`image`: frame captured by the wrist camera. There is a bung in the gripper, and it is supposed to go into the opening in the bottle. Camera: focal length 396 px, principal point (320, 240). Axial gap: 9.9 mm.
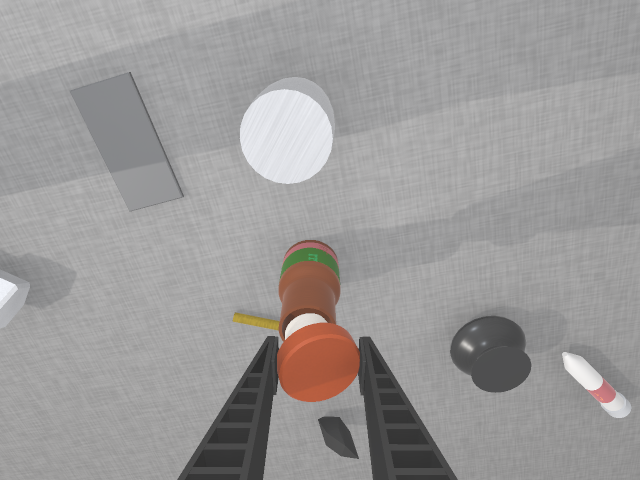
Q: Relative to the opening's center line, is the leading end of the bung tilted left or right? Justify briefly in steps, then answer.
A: Leading end at (306, 331)
20 mm back along its center line: (318, 362)
If it were straight, that would be at (305, 364)
The difference has a component of 13.5 px right
At about 2.57 px/mm, that's 13.5 / 2.57 = 5.3 mm
Its back end leans asin(5.3 / 20) = 15° that way, so its leading end points left
Answer: Left

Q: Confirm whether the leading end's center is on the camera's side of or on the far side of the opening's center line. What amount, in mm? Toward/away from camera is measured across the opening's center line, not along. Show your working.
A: Leading end at (306, 331), opening at (307, 329)
Gap along the axis ≈ 9.9 mm
Pushed straight in, it lands at (307, 318)
Its miss has a component of 11.2 px towards the camera
Scale that way ≈ 1.79 px/mm
Offset = 11.2 / 1.79 = 6.3 mm
Answer: Camera's side, 6.3 mm
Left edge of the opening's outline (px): (281, 328)
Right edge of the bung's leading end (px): (327, 329)
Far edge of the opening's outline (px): (306, 350)
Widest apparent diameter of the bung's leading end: 44 px
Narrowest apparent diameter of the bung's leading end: 35 px
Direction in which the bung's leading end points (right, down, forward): [-0.26, -0.40, 0.88]
